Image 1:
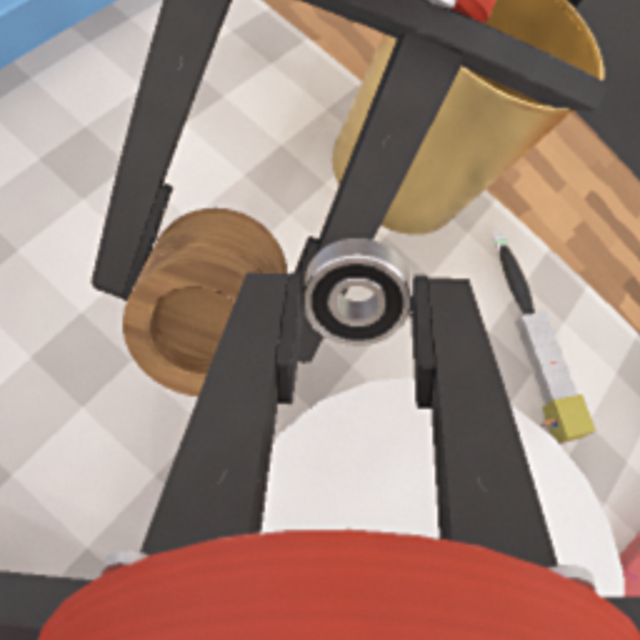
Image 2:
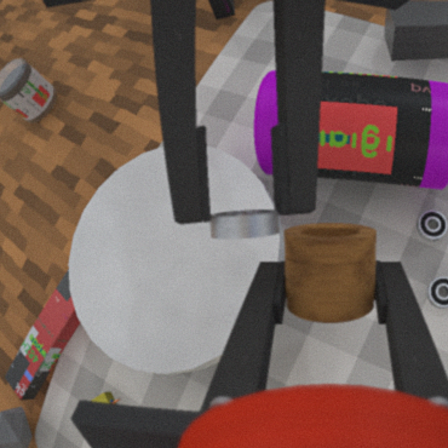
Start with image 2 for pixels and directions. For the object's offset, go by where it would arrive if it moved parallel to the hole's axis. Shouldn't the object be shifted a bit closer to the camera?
No

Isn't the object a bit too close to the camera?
Yes

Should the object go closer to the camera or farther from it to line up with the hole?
Farther

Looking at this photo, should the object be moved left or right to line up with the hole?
It should be moved right.

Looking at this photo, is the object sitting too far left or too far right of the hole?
It's sitting too far left.

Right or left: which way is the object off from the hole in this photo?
It's off to the left.

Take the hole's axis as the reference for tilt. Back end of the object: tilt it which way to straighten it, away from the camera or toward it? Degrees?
Toward the camera, 4°

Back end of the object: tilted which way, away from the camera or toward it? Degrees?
Away from the camera, 4°
